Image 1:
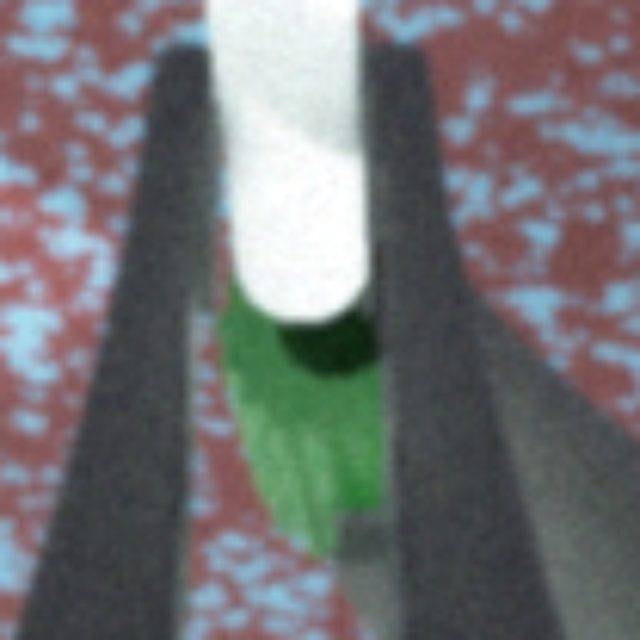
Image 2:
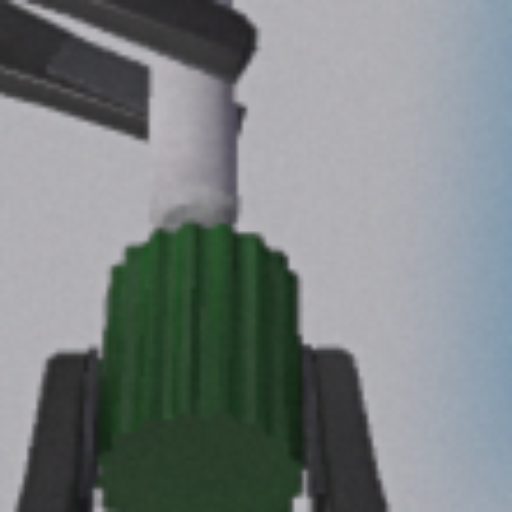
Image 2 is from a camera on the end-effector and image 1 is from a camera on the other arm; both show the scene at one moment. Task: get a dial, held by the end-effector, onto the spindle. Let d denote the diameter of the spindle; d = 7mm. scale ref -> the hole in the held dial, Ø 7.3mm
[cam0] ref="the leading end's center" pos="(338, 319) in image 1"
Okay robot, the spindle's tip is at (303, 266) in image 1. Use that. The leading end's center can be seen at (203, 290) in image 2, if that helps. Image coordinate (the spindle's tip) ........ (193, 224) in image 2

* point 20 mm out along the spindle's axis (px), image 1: (316, 423)
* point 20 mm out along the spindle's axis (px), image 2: (194, 449)
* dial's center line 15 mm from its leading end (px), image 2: (199, 456)
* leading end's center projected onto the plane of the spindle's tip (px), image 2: (203, 210)
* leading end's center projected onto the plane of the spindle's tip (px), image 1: (334, 256)

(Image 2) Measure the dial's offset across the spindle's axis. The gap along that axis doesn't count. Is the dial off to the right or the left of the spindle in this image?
The right

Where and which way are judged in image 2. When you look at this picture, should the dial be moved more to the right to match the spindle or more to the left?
left

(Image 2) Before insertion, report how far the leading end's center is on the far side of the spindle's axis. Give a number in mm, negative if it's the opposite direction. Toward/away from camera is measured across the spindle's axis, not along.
-1.6

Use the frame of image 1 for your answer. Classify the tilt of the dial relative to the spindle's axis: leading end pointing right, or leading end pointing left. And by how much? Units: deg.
left, 5 degrees

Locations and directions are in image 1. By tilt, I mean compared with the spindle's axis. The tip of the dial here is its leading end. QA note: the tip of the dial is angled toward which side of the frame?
Left
